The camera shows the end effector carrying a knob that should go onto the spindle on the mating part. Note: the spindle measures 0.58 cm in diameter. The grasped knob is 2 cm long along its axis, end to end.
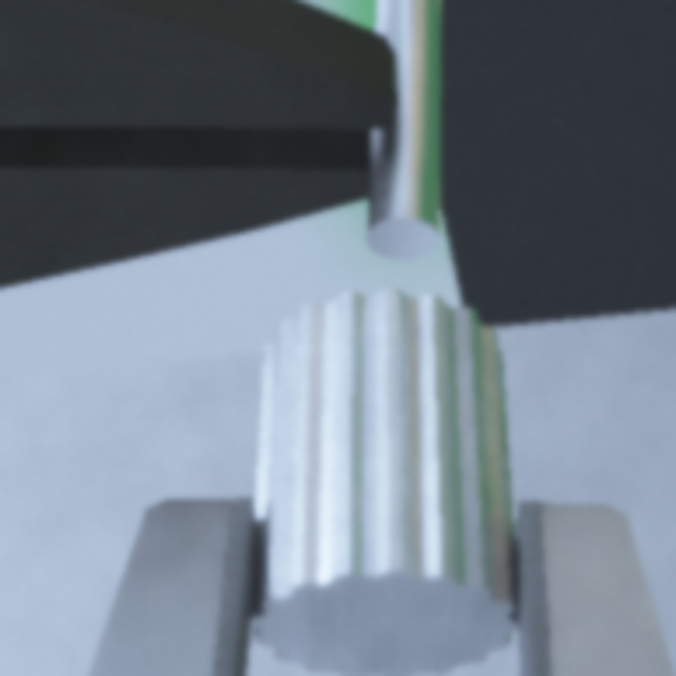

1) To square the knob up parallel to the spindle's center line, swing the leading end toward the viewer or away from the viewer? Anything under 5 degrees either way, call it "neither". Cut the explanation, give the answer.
neither
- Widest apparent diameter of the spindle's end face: 73 px
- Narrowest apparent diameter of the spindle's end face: 43 px
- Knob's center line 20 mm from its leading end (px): (385, 624)
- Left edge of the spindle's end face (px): (366, 238)

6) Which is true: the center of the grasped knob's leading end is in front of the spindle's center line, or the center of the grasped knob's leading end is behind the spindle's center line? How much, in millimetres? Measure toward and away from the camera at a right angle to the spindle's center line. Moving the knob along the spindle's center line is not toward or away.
In front, 1.7 mm

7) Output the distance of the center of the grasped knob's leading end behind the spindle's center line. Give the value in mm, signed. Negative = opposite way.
-1.7
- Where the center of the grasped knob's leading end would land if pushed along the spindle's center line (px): (388, 226)
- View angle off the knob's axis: 58 degrees
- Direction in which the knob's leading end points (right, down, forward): [-0.01, -0.75, 0.66]
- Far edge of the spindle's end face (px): (401, 260)
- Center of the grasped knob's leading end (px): (383, 356)
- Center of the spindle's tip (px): (402, 239)
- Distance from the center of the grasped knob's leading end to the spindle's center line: 2.0 mm
